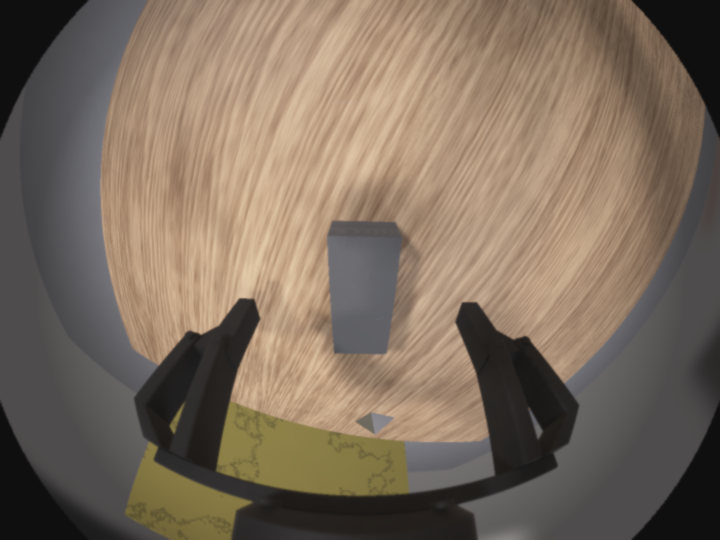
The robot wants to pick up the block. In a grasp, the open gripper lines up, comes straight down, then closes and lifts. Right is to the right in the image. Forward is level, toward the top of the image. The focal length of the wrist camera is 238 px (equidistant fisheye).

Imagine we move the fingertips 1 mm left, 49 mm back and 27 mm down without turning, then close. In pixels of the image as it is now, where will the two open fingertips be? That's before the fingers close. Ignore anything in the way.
[287, 336] and [428, 339]

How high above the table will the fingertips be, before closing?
8 mm

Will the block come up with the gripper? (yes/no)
yes

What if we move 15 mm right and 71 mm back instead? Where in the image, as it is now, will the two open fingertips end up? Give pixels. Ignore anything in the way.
[306, 387] and [449, 385]

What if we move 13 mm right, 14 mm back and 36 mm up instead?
[269, 388] and [495, 383]

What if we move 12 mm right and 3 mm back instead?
[280, 314] and [476, 315]
